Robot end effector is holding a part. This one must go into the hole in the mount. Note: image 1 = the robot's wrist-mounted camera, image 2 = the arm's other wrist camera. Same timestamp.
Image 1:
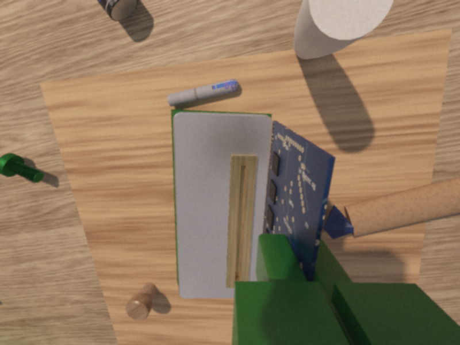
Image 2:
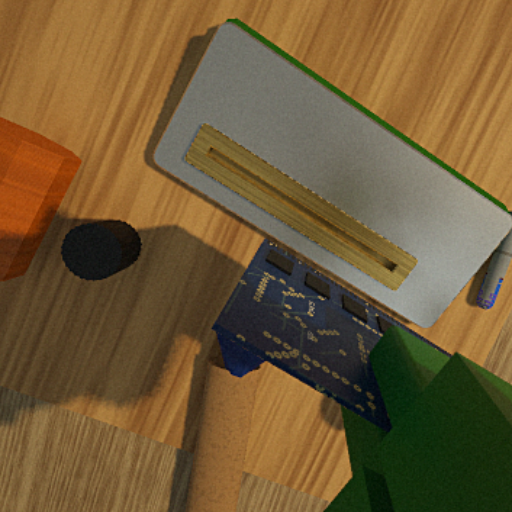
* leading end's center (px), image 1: (266, 206)
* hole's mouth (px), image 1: (240, 228)
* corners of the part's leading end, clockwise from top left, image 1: (272, 125), (275, 125), (261, 272), (258, 272)
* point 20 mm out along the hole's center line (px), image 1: (242, 243)
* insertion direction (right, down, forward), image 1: [-0.04, -0.31, 0.95]
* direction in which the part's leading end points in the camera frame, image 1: [-0.06, -0.34, 0.94]
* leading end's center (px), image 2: (376, 309)
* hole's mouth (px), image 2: (305, 212)
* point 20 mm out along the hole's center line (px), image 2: (304, 221)
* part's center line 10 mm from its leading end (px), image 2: (379, 322)
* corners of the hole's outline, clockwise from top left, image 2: (211, 147), (396, 265), (391, 271), (207, 155)
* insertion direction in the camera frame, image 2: [0.01, -0.28, 0.96]
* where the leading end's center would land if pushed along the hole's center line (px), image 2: (361, 272)
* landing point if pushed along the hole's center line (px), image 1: (256, 181)
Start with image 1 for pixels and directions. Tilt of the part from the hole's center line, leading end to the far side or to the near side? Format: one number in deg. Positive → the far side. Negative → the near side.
-2
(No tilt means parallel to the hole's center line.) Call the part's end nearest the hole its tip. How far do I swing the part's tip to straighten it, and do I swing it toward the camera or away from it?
2°, away from the camera
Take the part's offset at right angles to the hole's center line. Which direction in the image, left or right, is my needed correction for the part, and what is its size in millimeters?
Left, 19.5 mm
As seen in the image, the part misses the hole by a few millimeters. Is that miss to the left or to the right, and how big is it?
To the right, 19.5 mm
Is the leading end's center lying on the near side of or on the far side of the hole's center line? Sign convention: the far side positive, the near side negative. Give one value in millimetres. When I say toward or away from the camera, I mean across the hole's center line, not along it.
-33.0
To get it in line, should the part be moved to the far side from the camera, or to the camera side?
To the far side from the camera, 33.0 mm.
